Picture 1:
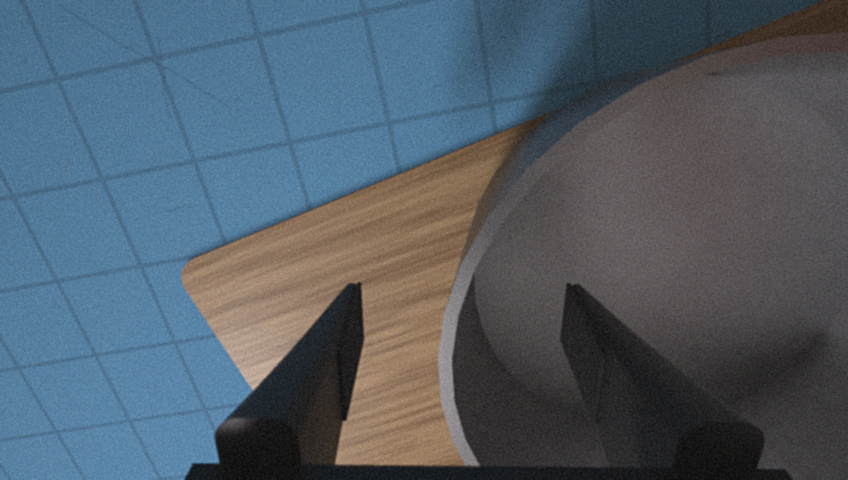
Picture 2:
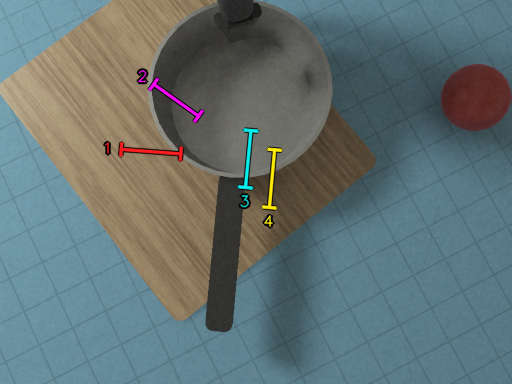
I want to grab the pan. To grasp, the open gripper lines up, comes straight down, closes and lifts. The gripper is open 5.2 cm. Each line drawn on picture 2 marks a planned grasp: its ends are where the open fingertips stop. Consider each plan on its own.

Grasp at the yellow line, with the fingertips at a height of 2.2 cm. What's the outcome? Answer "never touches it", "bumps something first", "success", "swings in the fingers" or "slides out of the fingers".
swings in the fingers

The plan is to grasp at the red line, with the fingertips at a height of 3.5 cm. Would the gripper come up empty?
Yes.
